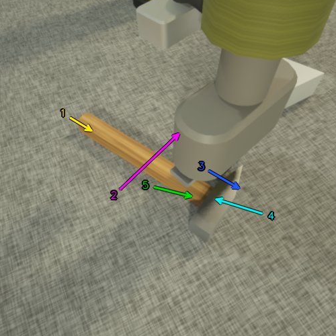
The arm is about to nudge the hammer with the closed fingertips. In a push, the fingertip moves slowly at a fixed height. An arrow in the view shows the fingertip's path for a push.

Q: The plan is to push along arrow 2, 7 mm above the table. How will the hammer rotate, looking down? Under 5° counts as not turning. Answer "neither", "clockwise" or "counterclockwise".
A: clockwise
